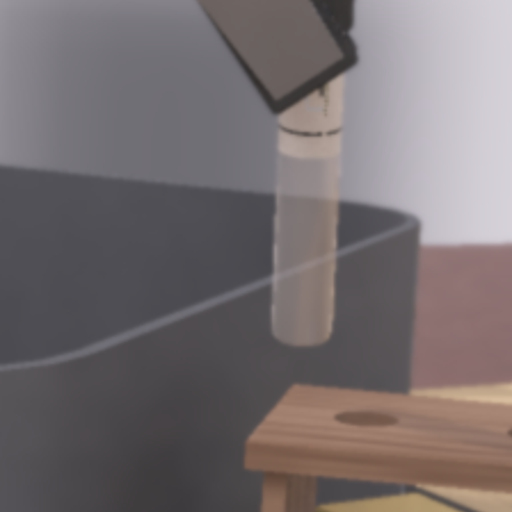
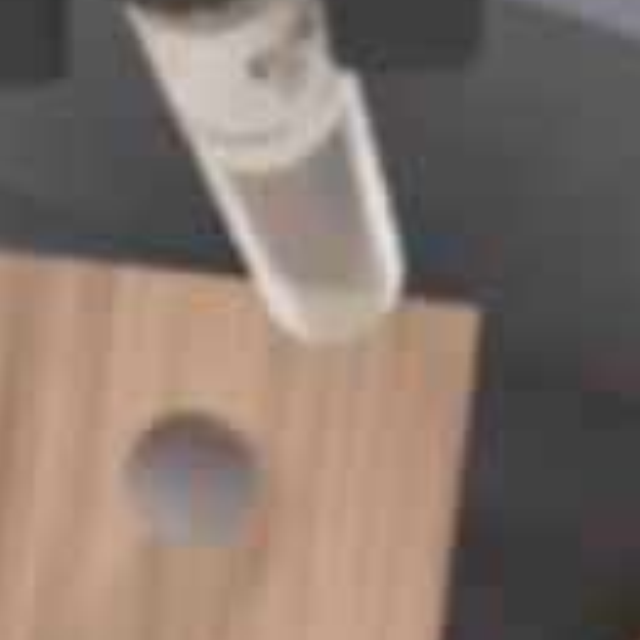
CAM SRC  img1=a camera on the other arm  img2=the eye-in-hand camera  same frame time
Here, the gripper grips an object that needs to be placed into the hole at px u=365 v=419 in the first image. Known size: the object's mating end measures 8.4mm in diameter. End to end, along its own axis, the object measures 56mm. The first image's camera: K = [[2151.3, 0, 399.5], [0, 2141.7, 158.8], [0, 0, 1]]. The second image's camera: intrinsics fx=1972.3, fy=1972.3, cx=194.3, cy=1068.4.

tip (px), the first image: [301, 335]
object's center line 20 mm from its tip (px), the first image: [307, 201]
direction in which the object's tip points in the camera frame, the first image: [-0.05, 0.95, 0.30]
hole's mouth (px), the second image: [191, 478]
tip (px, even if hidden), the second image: [333, 279]
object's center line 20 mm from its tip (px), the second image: [285, 144]
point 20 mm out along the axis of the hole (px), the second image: [190, 391]
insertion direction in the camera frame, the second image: [0.00, -0.05, 1.00]
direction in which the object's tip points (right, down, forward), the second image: [0.19, -0.05, 0.98]
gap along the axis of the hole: 0.0093 m
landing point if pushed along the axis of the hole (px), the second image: [324, 327]
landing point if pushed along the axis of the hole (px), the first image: [297, 400]

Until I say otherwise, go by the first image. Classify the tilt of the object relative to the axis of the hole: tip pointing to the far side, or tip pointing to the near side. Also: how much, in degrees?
far side, 11.0°

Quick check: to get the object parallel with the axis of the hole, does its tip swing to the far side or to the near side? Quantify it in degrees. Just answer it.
near side, 11.0°

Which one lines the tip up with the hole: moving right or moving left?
right

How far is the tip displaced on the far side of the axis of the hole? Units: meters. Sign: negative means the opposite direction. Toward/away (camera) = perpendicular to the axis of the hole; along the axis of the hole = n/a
0.0090

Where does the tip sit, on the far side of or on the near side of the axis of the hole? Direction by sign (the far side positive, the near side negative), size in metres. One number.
0.0090
